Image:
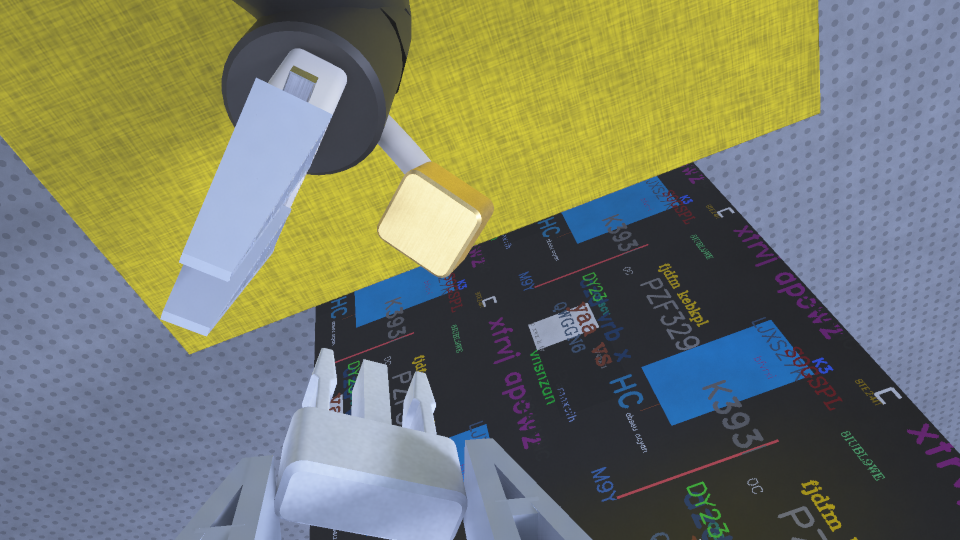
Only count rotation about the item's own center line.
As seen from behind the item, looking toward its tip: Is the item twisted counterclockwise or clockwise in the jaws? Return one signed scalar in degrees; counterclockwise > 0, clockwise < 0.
-19
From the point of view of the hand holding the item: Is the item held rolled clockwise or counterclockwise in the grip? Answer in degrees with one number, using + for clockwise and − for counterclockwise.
19
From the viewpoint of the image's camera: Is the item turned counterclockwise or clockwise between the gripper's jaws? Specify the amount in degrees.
Clockwise, 19 degrees
